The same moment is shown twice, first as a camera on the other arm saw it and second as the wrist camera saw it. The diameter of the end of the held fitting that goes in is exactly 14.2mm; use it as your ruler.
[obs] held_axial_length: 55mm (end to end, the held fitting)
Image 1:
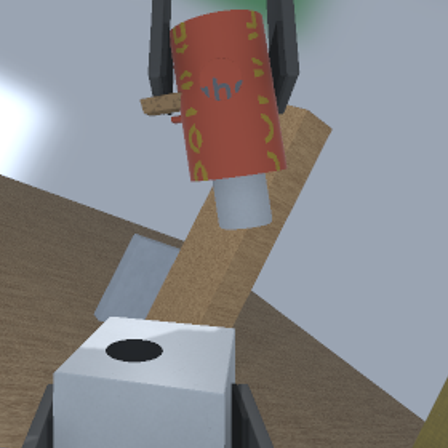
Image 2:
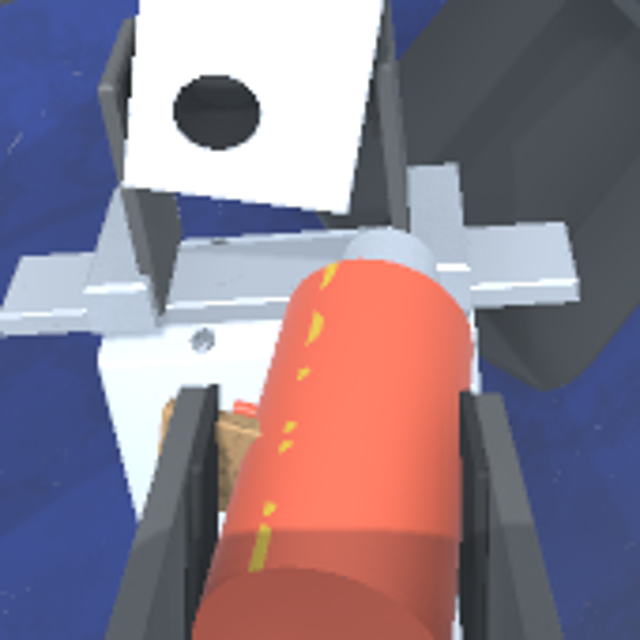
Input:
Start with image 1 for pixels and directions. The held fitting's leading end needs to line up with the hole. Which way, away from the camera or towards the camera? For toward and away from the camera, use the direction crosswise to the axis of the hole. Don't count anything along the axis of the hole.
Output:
Away
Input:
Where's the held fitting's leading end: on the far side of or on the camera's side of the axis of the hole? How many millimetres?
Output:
1.9 mm to the camera's side
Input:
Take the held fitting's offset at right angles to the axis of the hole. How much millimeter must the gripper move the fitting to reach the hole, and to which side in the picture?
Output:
29.8 mm to the left
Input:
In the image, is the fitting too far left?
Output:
No
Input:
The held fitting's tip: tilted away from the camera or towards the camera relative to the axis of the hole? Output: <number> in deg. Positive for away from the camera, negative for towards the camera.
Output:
0.1
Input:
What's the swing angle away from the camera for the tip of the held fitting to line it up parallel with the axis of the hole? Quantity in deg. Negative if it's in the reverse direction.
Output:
-0.1
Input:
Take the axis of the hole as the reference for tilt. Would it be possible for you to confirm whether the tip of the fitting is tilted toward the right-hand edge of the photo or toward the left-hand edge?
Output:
It is tilted toward the right-hand edge.
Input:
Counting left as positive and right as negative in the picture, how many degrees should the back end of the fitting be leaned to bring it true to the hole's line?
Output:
-8.9°
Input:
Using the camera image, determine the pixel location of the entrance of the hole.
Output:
x=134, y=349
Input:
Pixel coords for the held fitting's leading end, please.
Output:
x=245, y=224
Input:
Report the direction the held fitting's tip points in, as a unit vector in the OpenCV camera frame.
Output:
[0.14, 0.99, -0.07]
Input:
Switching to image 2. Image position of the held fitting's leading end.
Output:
x=390, y=265
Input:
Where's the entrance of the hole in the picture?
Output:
x=216, y=112
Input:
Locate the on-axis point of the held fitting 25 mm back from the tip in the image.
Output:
x=364, y=410
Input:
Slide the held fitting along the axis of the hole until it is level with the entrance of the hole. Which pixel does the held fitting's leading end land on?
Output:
x=385, y=122
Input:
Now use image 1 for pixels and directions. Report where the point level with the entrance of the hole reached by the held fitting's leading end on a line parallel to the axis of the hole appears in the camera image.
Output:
x=245, y=358
